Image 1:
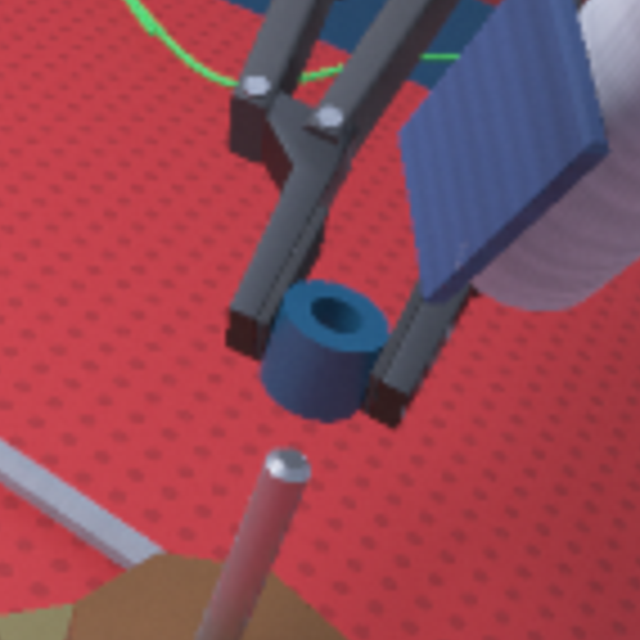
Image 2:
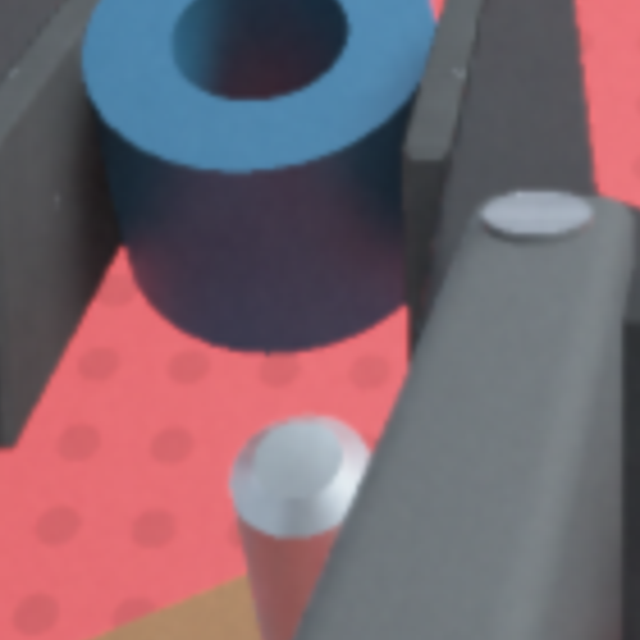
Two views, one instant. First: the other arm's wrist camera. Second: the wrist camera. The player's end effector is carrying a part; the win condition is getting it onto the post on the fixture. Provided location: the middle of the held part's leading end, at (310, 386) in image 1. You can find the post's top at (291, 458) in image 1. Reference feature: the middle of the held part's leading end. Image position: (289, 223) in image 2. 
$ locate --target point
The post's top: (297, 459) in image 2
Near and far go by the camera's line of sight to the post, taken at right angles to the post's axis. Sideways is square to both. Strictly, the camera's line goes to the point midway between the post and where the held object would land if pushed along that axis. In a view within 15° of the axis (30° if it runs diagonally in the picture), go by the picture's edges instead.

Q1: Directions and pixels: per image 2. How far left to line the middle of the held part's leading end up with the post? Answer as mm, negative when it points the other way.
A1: 1.9
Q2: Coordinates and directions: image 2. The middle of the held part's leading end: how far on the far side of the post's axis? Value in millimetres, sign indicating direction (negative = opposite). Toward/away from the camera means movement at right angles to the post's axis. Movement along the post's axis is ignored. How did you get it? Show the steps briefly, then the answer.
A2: Image 2: lower end at (289, 223), post at (297, 459)
Image 1: lower end at (310, 386), post at (291, 458)
Let g be the gap along the axis, d the offset away from image 2's camera, and s the offset to the right in image 2
s ≈ 1.9 mm
In image 2 it looks 13.9 mm out along the axis: 0.56 g + 0.83 d - 0.01 s = 13.9
In image 1 it looks 13.5 mm out along the axis: 0.77 g - 0.64 d - 0.08 s = 13.5
Solving: g = 20.3 mm, d = 3.1 mm
Answer: 3.1
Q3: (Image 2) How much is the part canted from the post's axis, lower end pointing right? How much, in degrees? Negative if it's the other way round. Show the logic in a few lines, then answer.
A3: Lower end at (289, 223)
10 mm back along its center line: (272, 115)
If it were straight, that would be at (272, 115)
The difference has a component of 0.0 px left
At about 17.33 px/mm, that's 0.0 / 17.33 = 0.0 mm
Its top leans asin(0.0 / 10) = 0° that way
Answer: 0
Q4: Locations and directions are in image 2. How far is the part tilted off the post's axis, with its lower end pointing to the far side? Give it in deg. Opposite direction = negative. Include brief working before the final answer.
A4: If it were straight, the part would be seen about 39° from end-on
It's seen about 39° from end-on
Its top leans 39 - 39 = 0°
Answer: 0
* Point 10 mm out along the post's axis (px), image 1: (306, 420)
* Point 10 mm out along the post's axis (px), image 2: (282, 370)
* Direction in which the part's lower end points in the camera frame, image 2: [0.00, 0.75, 0.66]
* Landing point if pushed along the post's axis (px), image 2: (320, 415)
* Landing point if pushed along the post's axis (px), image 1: (280, 466)
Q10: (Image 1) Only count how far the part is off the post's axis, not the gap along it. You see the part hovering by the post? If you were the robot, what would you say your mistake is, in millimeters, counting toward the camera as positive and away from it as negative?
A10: +3.3 mm
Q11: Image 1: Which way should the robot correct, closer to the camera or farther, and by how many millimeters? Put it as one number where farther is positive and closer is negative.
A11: +3.3 mm
